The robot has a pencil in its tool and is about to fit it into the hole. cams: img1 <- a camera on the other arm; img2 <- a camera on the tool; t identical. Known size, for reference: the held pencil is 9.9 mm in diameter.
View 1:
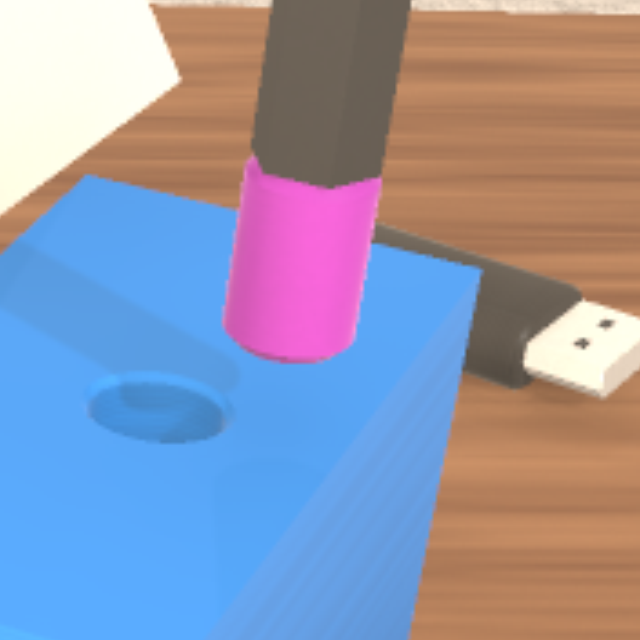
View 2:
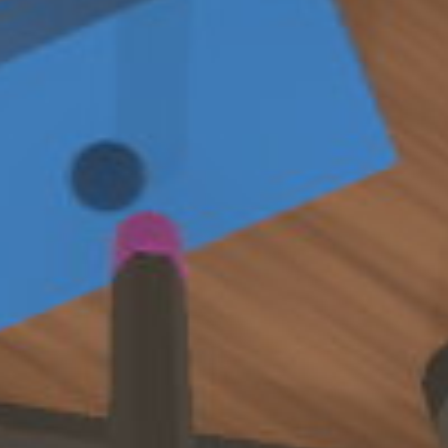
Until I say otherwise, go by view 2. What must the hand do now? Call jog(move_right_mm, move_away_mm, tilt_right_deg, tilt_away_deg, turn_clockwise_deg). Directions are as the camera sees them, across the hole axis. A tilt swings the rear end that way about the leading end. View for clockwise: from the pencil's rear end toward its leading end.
jog(-5.7, -6.7, 0, 0, 0)
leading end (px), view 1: [286, 340]
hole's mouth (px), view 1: [157, 406]
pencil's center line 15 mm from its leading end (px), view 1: [316, 152]
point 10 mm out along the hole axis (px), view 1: [174, 287]
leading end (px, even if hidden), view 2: [147, 241]
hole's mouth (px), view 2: [107, 178]
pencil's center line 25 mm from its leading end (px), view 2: [149, 314]
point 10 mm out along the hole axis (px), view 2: [106, 204]
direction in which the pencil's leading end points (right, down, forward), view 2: [-0.02, -0.42, 0.91]
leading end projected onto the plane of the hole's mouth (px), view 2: [147, 223]
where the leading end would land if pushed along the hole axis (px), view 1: [273, 421]
